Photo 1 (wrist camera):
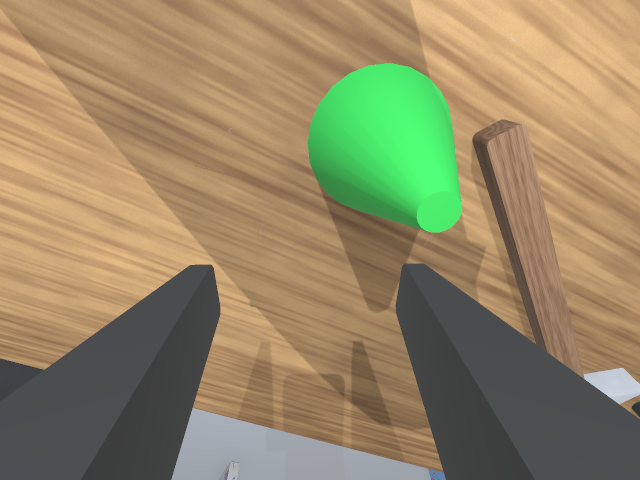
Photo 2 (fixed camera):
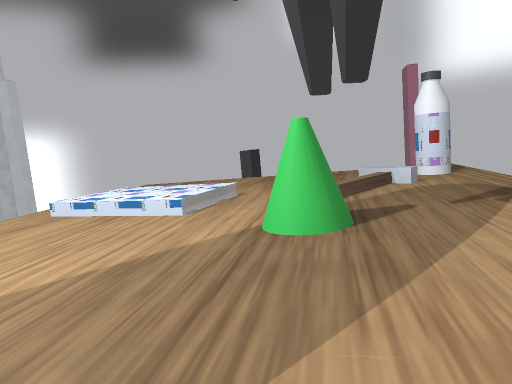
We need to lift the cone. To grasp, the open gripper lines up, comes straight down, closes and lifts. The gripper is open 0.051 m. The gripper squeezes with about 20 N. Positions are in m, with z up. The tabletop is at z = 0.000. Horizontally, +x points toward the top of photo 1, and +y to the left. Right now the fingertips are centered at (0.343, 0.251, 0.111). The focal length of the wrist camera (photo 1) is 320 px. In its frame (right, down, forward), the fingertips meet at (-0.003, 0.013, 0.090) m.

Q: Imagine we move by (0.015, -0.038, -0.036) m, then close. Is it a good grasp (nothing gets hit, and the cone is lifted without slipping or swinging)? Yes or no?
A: Yes
